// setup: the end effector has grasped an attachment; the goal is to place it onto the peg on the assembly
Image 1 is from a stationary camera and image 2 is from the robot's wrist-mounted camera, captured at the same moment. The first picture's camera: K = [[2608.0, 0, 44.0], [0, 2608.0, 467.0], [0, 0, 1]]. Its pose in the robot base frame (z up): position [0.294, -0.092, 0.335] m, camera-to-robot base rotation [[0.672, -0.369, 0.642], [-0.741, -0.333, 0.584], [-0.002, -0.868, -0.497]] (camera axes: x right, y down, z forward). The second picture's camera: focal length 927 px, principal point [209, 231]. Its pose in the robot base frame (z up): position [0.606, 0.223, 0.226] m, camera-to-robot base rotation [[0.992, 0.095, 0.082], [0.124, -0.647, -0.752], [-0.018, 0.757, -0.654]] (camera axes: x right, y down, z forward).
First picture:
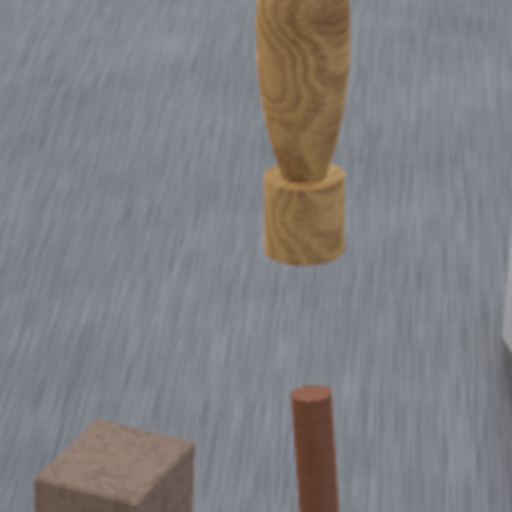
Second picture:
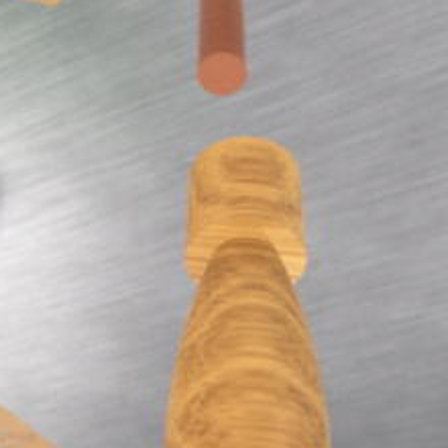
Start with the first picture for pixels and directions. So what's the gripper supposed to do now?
Swing the attachment's tail end 3.3° left and 3.4° to the far side, pivoting on its leading end. Move the attachment 1 mm left and 3 mm to the near side. Then slide it straight on.
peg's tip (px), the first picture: [311, 393]
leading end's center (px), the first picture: [304, 250]
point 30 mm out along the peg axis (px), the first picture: [299, 227]
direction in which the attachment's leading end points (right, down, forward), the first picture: [0.05, 0.88, 0.47]
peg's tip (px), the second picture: [222, 74]
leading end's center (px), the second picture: [244, 177]
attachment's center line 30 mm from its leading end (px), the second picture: [246, 383]
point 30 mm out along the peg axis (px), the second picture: [224, 209]
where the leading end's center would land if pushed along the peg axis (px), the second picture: [239, 69]
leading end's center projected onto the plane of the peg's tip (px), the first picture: [314, 387]
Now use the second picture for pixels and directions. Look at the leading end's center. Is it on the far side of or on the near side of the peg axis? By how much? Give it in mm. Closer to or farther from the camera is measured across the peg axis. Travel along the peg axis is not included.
near side, 1 mm
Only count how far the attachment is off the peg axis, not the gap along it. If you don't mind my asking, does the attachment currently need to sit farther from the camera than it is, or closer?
farther
